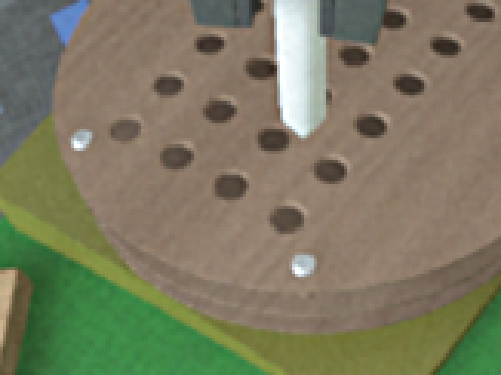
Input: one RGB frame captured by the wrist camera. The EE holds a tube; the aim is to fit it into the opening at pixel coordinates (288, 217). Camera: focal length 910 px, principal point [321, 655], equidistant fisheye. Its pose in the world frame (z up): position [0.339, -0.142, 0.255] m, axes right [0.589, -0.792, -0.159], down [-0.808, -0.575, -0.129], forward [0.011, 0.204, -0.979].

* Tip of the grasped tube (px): [304, 132]
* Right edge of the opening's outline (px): [305, 215]
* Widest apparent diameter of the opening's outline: 33 px
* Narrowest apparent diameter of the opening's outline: 27 px
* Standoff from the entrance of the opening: 65 mm
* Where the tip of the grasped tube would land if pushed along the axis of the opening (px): [317, 266]
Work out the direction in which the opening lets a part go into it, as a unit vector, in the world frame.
[0.00, 0.15, -0.99]
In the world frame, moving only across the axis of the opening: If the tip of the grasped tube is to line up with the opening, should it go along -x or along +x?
+x
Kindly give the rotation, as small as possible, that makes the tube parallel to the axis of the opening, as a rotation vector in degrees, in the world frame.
[-3, 0, 0]
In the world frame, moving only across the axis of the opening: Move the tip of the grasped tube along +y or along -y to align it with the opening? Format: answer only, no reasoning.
+y
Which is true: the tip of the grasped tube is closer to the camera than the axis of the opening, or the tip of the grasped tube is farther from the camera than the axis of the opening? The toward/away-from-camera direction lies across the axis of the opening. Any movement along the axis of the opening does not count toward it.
Closer
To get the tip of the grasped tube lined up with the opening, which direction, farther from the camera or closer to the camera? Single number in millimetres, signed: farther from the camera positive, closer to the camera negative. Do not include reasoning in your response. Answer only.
+17
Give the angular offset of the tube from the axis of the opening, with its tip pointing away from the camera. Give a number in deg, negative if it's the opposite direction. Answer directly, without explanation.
+2
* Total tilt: 3 degrees
